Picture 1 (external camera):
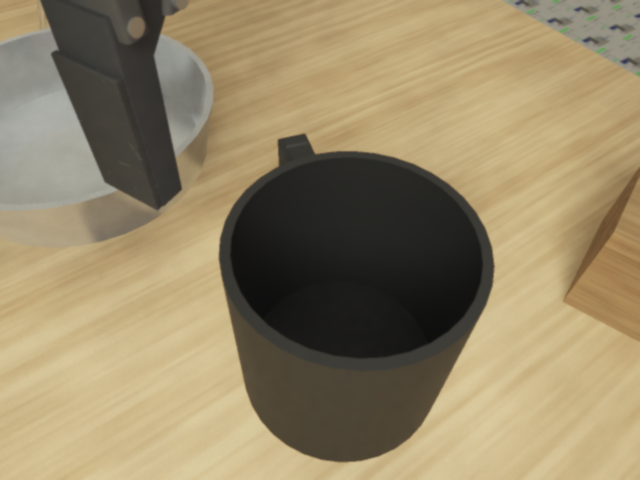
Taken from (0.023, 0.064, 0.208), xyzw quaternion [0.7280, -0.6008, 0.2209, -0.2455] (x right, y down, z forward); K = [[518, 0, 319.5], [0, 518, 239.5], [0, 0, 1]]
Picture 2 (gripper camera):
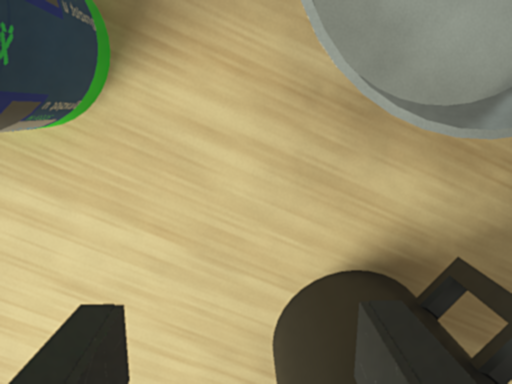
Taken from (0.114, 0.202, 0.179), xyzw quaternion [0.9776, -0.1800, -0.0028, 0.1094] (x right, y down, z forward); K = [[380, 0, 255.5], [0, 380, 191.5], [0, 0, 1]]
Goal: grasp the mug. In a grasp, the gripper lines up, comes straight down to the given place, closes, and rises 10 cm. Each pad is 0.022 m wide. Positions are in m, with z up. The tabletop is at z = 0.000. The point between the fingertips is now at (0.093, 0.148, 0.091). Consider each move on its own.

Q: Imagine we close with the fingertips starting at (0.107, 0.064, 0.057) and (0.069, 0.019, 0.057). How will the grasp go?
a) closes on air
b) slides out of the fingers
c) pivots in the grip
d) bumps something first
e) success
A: e

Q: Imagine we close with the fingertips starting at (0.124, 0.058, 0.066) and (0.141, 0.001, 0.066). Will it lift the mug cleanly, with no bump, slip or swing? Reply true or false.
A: true

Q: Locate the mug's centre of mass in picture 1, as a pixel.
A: (340, 308)

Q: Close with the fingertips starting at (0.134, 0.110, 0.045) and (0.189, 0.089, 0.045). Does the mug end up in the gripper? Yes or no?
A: No

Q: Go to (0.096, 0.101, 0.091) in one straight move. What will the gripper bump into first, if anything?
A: Nothing

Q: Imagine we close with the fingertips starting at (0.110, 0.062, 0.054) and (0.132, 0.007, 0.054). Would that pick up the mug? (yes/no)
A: yes

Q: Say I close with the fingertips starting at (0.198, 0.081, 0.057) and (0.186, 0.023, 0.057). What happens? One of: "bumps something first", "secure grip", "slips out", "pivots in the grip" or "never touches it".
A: never touches it

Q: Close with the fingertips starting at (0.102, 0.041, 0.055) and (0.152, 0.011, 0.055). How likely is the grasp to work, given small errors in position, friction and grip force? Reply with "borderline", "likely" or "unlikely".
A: unlikely

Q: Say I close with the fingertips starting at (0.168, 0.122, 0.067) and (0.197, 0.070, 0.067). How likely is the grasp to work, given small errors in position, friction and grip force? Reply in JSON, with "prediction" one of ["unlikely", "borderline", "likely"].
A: {"prediction": "borderline"}

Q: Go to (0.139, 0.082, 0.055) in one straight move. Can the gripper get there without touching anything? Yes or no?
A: No
